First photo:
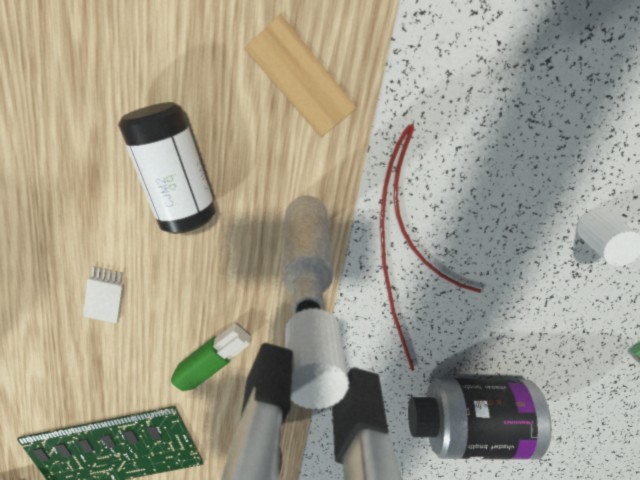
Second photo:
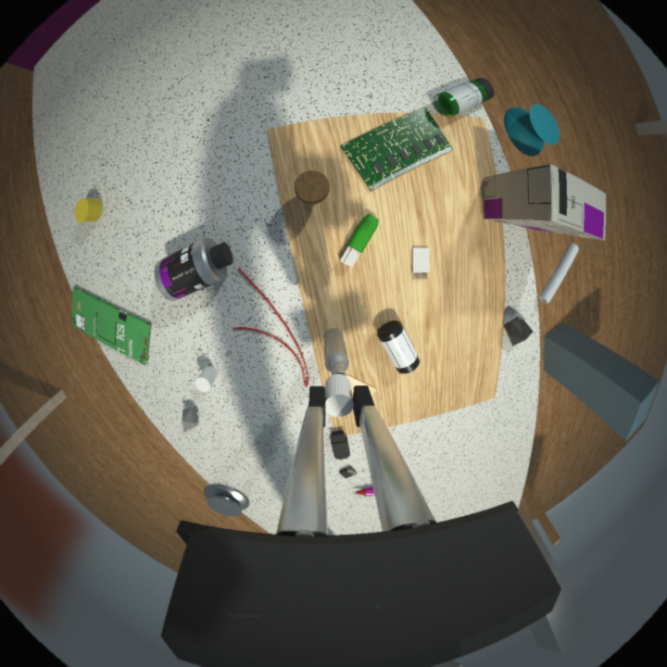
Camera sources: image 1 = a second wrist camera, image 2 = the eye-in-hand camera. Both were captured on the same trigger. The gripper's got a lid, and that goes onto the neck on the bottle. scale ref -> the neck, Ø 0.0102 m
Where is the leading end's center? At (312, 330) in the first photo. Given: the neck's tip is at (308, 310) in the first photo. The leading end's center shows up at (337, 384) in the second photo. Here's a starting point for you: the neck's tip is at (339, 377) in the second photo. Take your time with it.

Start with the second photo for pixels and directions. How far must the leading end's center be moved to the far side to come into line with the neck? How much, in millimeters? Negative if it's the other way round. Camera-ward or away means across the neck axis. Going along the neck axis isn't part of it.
+1
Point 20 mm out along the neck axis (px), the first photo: (309, 349)
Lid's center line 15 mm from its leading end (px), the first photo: (315, 363)
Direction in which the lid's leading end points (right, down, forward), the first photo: [-0.06, -0.47, 0.88]
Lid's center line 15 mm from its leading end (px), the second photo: (338, 397)
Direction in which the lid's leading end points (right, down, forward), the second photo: [-0.02, -0.36, 0.93]
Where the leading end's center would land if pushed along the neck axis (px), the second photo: (337, 377)
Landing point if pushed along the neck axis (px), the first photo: (312, 312)
